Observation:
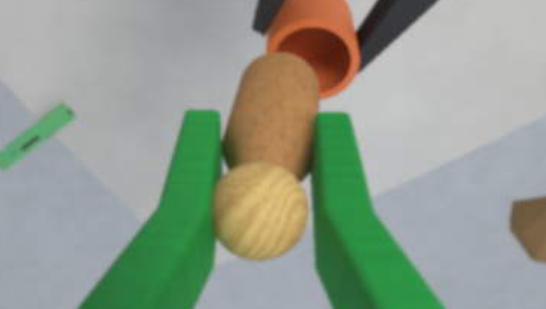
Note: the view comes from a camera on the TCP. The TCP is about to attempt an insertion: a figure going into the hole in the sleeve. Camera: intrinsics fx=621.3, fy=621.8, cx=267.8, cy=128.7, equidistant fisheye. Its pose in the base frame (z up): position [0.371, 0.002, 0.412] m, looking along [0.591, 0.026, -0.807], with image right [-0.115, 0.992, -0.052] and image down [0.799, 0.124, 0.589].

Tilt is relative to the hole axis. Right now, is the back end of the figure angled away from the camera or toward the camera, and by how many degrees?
Toward the camera, 8 degrees
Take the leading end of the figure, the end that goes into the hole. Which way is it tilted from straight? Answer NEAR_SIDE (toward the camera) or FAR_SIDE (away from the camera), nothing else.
FAR_SIDE
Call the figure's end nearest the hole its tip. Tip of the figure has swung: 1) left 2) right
2
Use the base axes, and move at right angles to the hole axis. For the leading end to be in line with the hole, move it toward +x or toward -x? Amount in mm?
4.2 mm -x
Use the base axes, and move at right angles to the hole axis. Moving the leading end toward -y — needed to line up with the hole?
No
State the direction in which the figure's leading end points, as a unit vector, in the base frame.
[0.12, 0.05, -0.99]
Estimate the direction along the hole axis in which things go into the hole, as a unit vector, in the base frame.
[-0.01, -0.02, -1.00]
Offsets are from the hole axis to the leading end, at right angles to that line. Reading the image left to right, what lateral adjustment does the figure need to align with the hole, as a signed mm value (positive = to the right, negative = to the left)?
+8.9 mm
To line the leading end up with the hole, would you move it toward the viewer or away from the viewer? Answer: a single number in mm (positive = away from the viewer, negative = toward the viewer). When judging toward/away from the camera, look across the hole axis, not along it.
-2.9
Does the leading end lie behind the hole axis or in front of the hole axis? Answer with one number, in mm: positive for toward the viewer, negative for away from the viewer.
-2.9
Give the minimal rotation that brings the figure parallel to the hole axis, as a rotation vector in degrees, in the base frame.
[-4, 7, 0]
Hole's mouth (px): (312, 61)
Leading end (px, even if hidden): (279, 88)
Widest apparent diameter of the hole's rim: 77 px
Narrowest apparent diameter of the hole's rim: 66 px
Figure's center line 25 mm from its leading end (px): (271, 134)
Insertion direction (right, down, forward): [0.03, -0.60, 0.80]
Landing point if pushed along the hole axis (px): (280, 70)
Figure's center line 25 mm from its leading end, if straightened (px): (278, 146)
